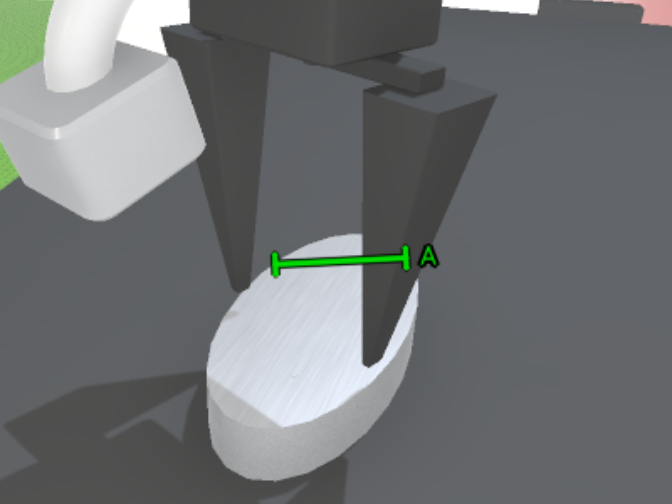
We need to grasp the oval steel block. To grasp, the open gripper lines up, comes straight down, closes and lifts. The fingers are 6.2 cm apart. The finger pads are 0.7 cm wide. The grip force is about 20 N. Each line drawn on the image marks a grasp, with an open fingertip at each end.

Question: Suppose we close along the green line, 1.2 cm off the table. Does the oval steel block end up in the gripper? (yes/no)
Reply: no
